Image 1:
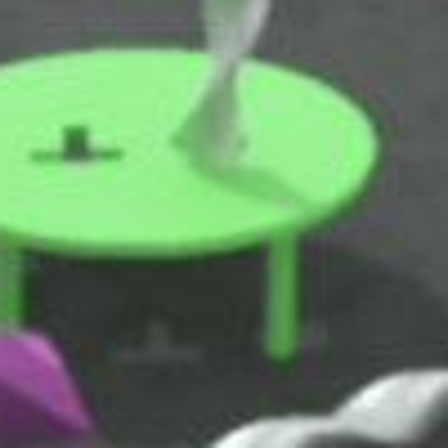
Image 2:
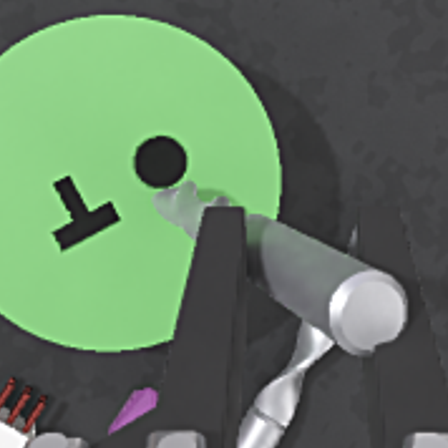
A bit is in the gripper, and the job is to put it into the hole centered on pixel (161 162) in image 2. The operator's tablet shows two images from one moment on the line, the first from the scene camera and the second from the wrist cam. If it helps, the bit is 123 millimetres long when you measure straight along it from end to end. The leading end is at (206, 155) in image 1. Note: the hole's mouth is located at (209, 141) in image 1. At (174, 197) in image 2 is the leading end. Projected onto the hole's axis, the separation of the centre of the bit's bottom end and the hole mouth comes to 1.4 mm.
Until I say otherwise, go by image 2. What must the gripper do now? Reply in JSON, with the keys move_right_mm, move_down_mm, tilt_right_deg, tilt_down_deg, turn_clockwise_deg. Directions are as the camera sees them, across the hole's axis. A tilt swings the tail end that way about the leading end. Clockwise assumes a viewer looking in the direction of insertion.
{"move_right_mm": -3.2, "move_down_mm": -8.9, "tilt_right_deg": -10, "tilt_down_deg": 1, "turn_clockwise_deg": 0}
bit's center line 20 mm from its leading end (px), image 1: (224, 57)
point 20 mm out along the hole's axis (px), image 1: (210, 40)
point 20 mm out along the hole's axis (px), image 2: (164, 173)
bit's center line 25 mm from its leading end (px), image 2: (197, 211)
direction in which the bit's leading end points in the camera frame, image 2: [-0.29, -0.02, 0.96]
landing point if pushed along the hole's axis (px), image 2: (173, 196)
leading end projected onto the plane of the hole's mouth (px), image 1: (206, 161)

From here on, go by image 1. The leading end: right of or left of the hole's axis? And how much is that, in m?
0.001 m left
